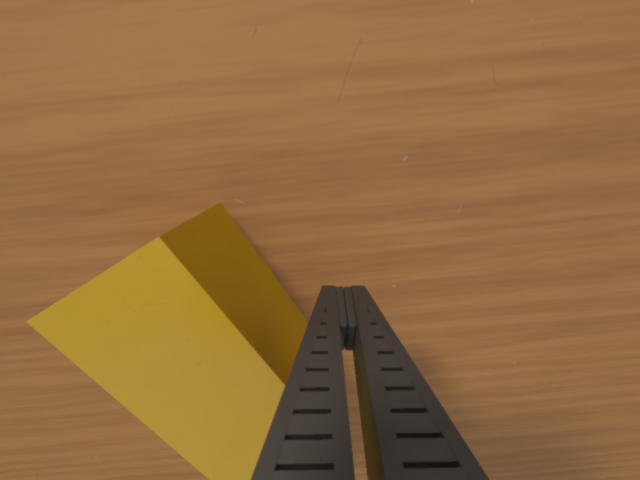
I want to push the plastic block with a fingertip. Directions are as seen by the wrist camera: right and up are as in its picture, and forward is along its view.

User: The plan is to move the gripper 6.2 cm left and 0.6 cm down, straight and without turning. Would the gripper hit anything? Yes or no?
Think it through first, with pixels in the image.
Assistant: Path of the gripper's tip: (341, 298) to (156, 317)
Height above the table: 4.1 cm to 4.1 cm
After 2.1 cm, a finger hits the plastic block at (248, 344).
Answer: Yes

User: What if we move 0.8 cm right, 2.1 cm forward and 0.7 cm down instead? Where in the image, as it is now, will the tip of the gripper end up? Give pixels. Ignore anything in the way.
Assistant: (357, 303)

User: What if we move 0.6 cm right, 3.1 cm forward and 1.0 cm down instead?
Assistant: (349, 305)
